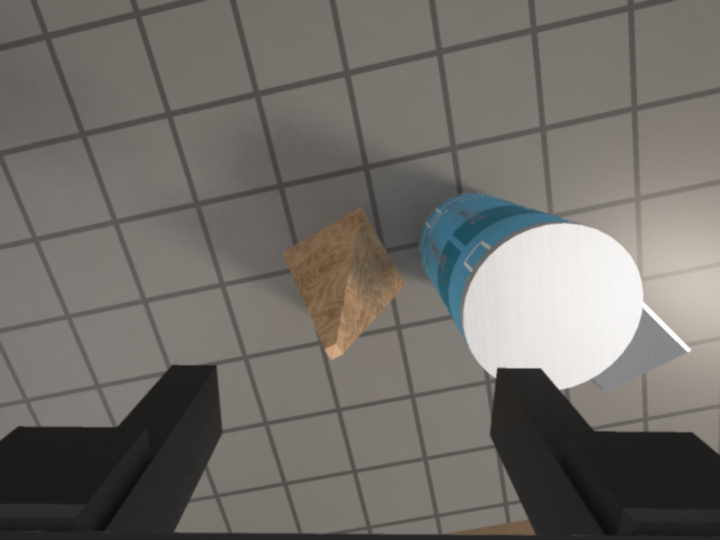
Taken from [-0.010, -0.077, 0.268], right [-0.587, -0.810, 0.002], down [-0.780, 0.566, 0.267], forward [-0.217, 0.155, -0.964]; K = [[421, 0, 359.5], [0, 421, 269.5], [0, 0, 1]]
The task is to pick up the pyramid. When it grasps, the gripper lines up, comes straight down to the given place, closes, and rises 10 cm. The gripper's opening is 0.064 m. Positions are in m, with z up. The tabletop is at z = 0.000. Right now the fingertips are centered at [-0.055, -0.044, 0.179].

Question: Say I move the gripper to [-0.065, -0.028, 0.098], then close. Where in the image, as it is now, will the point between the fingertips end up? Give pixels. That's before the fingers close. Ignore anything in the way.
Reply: [340, 327]

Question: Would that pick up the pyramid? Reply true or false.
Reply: true

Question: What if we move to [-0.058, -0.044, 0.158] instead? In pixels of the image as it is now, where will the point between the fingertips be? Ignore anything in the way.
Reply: [362, 363]

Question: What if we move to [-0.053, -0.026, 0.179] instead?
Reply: [292, 426]
